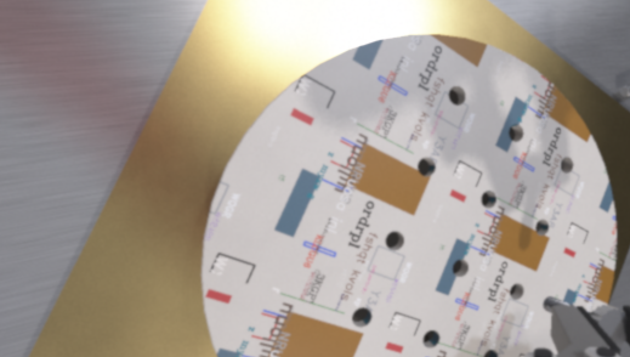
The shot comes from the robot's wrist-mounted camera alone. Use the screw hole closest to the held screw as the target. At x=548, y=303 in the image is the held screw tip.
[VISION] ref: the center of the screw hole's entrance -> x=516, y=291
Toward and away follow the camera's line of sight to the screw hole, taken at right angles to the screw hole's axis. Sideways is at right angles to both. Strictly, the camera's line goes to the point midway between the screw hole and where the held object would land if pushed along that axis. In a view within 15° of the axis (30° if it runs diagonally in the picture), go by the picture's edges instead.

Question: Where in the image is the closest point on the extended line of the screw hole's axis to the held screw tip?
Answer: x=548, y=305

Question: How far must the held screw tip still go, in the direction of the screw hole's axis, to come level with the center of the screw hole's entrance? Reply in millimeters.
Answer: 21.2 mm

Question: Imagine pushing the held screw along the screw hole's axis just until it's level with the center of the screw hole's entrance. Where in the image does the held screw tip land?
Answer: x=516, y=290

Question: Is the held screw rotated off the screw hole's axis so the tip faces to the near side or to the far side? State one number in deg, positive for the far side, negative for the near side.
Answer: 0

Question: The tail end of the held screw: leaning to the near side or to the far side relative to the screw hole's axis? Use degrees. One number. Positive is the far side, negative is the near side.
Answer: 0

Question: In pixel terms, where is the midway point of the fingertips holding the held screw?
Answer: x=601, y=320

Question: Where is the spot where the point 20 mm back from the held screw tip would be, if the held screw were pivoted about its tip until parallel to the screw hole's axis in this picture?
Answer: x=586, y=319

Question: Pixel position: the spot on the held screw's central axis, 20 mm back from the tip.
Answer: x=586, y=319
